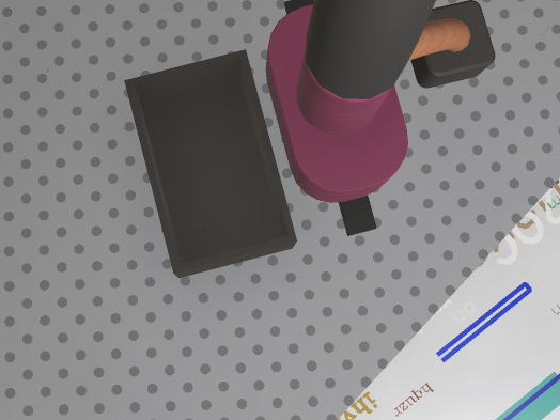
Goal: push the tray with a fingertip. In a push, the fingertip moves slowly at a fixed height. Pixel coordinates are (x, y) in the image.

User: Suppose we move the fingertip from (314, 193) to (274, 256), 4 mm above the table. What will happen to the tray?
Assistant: It slides, and turns clockwise by about 25° (seen from above).
